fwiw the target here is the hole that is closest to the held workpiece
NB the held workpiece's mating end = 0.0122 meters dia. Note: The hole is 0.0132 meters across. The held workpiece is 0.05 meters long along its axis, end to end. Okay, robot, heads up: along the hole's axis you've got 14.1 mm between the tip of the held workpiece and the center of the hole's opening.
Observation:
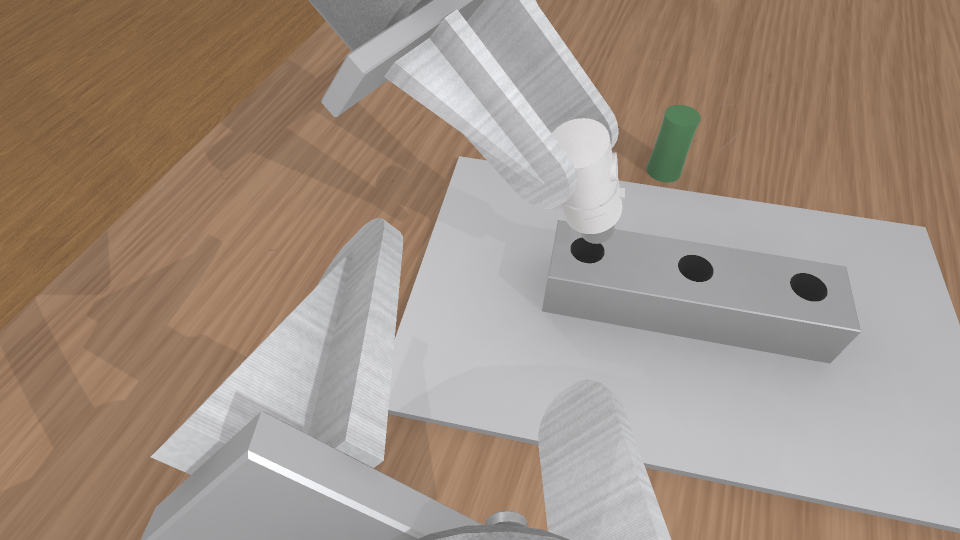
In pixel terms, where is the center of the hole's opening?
(587, 250)
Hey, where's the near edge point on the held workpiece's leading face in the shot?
(595, 243)
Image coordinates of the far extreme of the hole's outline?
(590, 237)
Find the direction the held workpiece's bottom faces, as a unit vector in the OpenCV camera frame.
[0.29, 0.45, 0.85]
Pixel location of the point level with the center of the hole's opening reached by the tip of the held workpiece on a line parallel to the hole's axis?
(591, 254)
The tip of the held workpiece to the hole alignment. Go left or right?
left
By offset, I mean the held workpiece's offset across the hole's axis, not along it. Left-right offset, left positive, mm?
-2 mm
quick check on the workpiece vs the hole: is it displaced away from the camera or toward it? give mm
toward the camera, 2 mm
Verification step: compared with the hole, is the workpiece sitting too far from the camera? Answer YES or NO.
NO
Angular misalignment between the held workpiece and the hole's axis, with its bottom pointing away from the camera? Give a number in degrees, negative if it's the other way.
15
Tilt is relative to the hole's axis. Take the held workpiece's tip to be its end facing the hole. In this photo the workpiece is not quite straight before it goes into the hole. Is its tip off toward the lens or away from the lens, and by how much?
Away from the lens, 15°
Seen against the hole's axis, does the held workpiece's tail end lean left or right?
left
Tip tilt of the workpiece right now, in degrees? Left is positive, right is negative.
-14°
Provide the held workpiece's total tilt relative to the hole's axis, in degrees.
20°
